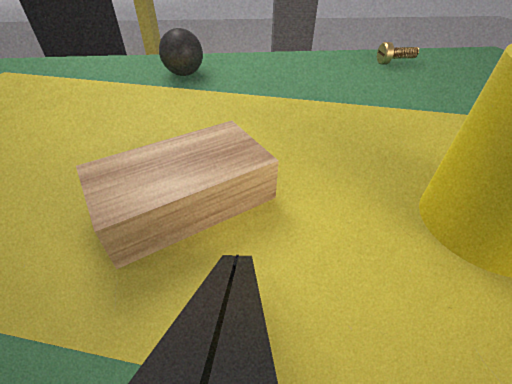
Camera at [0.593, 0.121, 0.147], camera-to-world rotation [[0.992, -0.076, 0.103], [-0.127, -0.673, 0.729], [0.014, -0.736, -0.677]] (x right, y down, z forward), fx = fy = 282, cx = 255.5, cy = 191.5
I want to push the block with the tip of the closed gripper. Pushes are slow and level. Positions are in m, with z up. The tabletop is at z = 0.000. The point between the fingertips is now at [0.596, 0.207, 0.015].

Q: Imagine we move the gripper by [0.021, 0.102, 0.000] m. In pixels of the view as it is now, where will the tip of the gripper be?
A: [253, 153]

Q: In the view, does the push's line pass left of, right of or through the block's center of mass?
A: Right of it

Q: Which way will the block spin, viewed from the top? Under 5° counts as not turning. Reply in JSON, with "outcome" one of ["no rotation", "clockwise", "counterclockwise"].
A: {"outcome": "counterclockwise"}
